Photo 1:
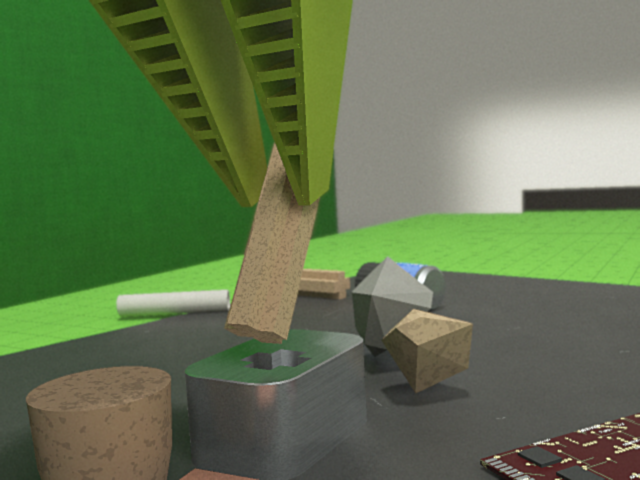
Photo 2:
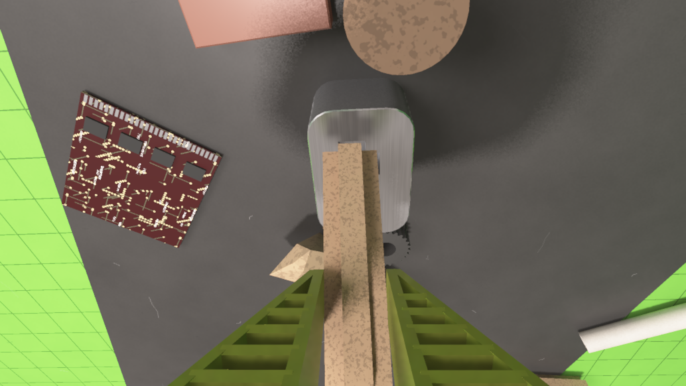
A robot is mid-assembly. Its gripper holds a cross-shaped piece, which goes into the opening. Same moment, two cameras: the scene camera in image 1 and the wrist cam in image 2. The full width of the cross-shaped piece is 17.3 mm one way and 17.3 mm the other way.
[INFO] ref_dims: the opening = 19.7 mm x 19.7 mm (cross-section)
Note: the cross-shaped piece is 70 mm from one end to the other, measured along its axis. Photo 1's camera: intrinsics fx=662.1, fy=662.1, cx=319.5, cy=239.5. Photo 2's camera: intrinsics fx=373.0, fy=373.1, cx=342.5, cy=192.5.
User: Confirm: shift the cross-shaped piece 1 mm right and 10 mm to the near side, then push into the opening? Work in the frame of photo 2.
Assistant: No. That move goes the wrong way. Tilt the cross-shaped piece's tail end 32 degrees to the near side, pivoting on its leading end. Shift the cross-shaped piece 1 mm right and 10 mm to the far side. Then guide it straight in.
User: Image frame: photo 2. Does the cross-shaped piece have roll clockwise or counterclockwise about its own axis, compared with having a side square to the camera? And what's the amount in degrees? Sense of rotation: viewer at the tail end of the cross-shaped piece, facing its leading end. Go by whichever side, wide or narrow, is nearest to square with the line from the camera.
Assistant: clockwise, 1 degree
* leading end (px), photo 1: [255, 333]
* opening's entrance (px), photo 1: [275, 359]
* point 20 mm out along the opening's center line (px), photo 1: [271, 293]
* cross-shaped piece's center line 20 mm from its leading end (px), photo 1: [271, 268]
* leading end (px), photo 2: [349, 156]
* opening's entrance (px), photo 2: [352, 164]
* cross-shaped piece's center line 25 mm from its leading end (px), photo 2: [352, 229]
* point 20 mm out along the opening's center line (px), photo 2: [353, 198]
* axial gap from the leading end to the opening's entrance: 10 mm
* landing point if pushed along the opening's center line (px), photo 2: [349, 140]
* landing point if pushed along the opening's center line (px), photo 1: [257, 369]
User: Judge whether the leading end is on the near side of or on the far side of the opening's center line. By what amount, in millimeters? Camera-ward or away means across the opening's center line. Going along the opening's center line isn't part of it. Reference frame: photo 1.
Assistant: near side, 9 mm
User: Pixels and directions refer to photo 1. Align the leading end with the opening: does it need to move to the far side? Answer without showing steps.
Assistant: yes
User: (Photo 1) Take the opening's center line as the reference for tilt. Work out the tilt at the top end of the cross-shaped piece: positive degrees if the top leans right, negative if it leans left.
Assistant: +17°
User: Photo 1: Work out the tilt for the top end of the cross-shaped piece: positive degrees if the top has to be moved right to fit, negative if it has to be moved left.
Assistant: -17°
